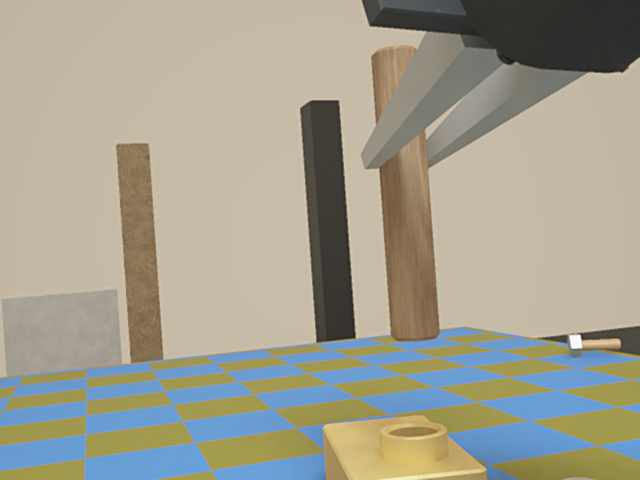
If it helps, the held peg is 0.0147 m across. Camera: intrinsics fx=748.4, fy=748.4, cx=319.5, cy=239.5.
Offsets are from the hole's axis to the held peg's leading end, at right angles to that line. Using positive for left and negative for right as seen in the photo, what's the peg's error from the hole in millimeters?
-2.8 mm
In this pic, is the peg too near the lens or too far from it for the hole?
Too near
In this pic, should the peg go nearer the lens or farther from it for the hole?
Farther
